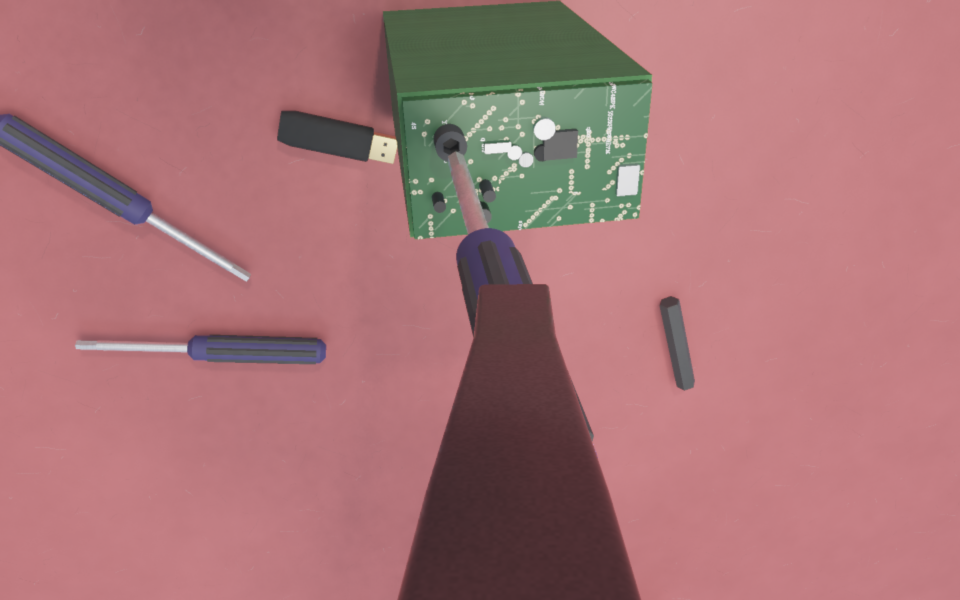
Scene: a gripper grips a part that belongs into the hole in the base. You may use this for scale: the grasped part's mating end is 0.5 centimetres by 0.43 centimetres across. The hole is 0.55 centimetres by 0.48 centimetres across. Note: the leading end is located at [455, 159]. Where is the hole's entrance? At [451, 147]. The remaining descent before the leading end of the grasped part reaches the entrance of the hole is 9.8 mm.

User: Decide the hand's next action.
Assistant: It's lined up and straight, so slide it straight in.

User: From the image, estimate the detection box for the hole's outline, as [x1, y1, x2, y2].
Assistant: [443, 138, 459, 155]

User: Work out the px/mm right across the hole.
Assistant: 3.4

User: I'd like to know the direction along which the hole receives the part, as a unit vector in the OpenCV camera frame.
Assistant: [-0.15, -0.53, 0.83]

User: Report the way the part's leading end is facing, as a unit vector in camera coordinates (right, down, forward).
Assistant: [-0.14, -0.53, 0.84]

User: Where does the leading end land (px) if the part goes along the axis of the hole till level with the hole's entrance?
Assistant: [451, 146]
